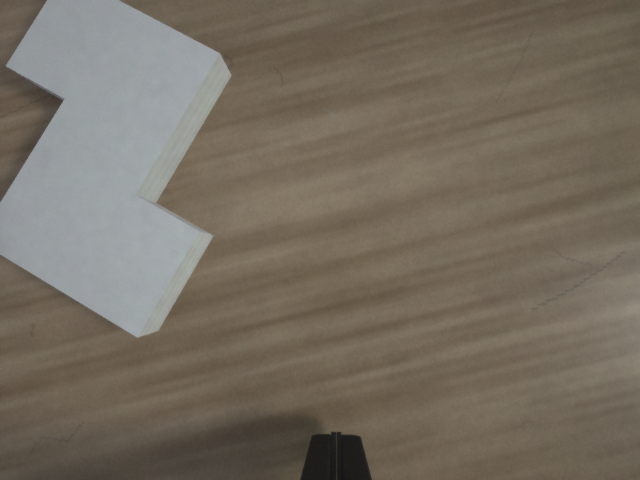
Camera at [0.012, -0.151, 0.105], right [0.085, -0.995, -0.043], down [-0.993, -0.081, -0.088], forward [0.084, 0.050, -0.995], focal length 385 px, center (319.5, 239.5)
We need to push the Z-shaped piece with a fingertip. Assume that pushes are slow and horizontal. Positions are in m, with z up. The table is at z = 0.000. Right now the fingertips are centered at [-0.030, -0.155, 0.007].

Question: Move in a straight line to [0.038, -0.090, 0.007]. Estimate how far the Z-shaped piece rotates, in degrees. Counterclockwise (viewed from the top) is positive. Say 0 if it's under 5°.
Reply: 0
